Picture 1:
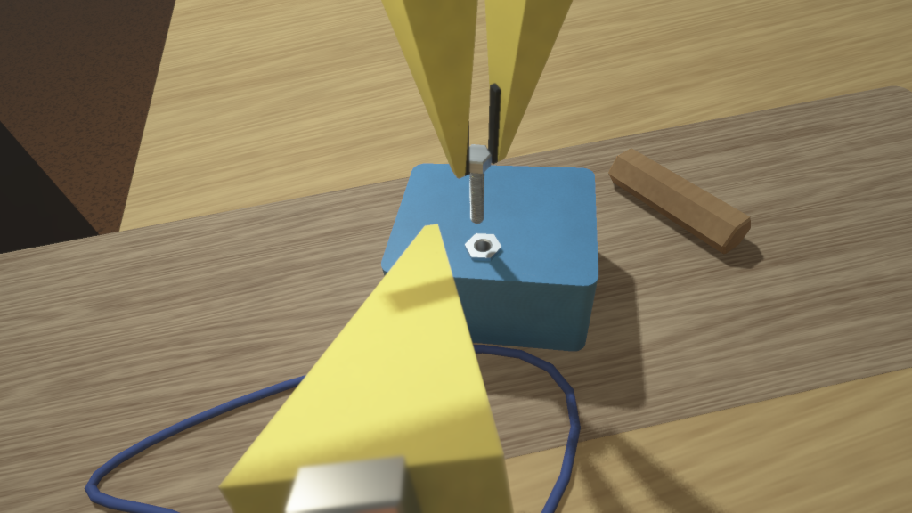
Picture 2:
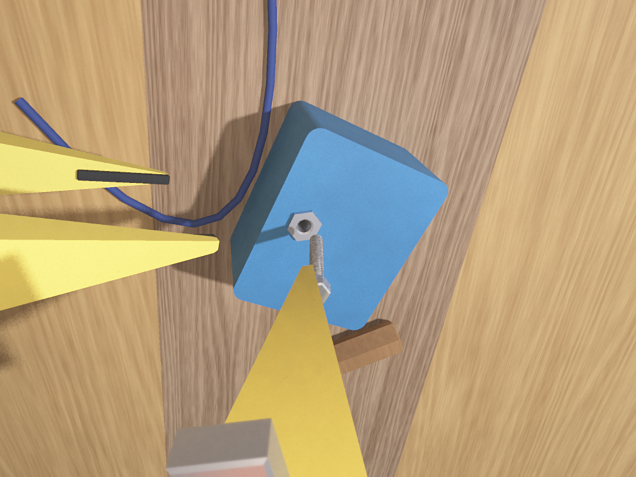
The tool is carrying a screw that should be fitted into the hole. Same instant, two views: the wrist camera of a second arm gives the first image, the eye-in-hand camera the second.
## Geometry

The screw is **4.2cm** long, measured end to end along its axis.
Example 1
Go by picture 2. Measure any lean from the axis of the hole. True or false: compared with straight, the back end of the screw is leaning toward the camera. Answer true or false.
true

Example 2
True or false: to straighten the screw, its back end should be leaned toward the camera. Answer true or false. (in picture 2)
false

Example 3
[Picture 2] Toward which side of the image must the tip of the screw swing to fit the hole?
Left

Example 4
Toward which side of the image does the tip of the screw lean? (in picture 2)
Right

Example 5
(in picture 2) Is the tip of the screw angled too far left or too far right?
Too far right

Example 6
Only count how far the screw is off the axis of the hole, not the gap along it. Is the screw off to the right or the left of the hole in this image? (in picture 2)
The right

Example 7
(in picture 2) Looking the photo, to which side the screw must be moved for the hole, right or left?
Left

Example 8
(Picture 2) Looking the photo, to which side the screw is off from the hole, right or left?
Right
